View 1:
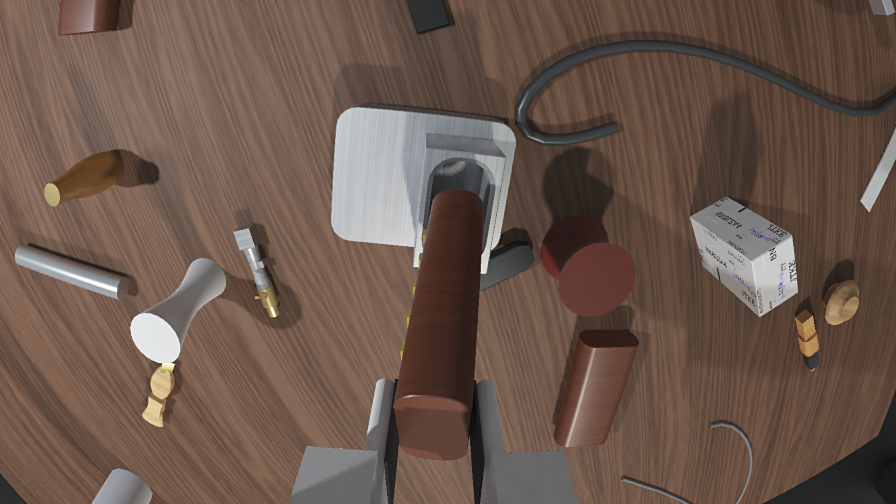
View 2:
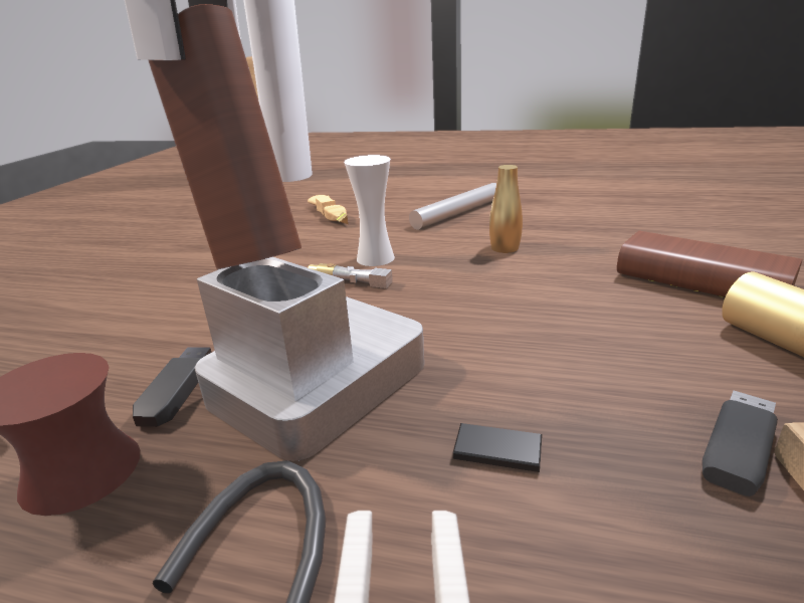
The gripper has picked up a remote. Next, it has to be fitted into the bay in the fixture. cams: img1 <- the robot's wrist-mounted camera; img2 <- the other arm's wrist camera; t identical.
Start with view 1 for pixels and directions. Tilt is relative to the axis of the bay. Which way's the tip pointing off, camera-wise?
Toward the camera.

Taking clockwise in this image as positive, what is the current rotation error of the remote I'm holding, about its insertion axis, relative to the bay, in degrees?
-6°

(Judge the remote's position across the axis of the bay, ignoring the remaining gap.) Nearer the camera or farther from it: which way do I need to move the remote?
Nearer the camera.

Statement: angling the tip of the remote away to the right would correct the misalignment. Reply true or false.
false

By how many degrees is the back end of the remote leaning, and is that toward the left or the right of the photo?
10°, toward the left.

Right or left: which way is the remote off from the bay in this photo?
It's off to the left.

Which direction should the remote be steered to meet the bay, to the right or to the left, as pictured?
It should be steered to the right.
